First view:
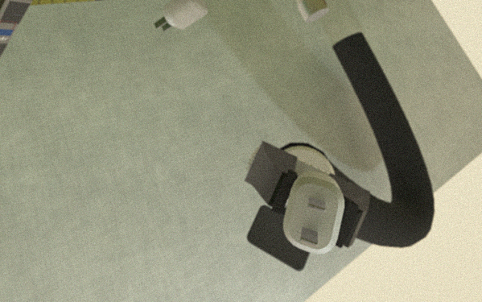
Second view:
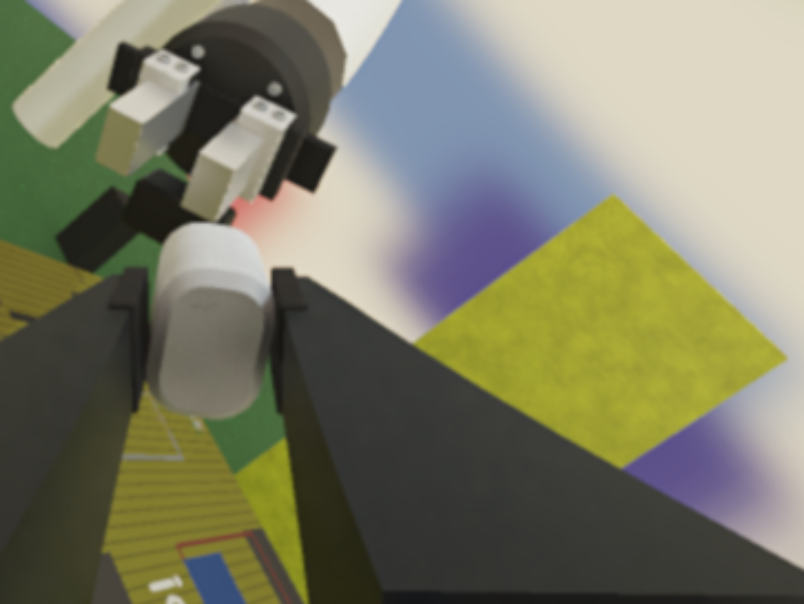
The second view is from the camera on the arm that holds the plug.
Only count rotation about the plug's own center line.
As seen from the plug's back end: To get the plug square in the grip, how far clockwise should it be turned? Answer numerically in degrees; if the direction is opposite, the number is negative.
-10
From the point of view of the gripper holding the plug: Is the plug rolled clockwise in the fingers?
yes
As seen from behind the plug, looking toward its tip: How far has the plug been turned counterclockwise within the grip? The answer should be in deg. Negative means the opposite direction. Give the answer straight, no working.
-10
